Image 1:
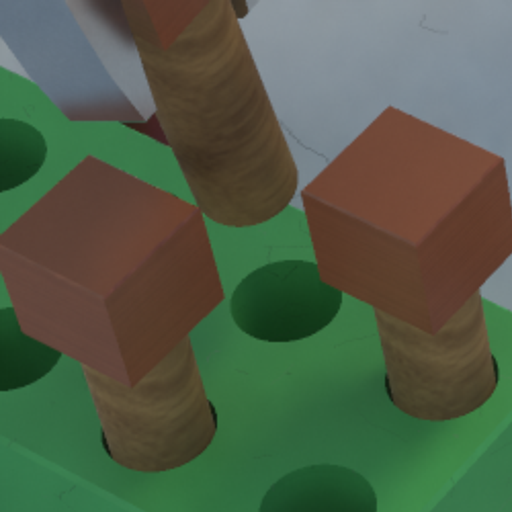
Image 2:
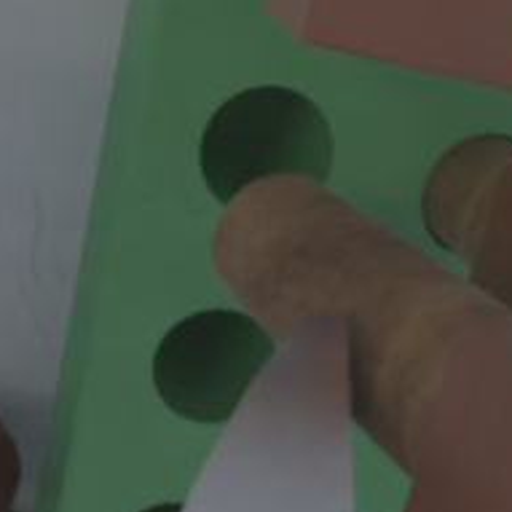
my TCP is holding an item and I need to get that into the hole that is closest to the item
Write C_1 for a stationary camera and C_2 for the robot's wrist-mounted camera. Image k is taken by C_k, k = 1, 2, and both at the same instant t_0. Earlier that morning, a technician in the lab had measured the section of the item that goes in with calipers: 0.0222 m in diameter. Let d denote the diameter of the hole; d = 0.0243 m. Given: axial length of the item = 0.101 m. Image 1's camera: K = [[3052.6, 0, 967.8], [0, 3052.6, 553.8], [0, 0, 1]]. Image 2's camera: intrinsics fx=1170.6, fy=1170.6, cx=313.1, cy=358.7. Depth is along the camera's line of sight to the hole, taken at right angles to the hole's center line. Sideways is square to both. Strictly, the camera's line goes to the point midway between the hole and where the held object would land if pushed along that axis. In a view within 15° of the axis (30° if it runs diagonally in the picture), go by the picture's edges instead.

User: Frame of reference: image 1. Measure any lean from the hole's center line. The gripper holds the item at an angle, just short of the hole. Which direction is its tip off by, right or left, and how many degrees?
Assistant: Right, 5 degrees

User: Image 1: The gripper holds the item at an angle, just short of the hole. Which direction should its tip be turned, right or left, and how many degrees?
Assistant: Left, 5 degrees

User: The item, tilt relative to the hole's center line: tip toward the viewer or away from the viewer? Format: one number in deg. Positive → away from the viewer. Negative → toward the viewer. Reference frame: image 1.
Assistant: 9

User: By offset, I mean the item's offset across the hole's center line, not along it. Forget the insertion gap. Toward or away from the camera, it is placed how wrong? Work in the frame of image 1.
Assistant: Too far away from the camera

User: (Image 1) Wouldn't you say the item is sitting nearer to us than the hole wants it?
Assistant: No
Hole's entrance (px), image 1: [286, 300]
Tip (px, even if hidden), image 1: [248, 188]
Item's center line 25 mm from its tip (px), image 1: [218, 119]
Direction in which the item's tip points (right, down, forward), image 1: [0.03, 0.46, 0.89]
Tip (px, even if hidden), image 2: [274, 239]
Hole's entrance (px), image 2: [267, 154]
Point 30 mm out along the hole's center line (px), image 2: [302, 206]
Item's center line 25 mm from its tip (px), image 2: [340, 293]
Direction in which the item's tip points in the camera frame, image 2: [-0.39, -0.39, 0.83]
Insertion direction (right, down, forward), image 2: [-0.22, -0.42, 0.88]
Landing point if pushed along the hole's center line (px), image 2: [244, 185]
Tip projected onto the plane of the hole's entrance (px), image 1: [271, 281]

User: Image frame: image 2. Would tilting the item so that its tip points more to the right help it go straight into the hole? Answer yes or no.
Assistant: yes
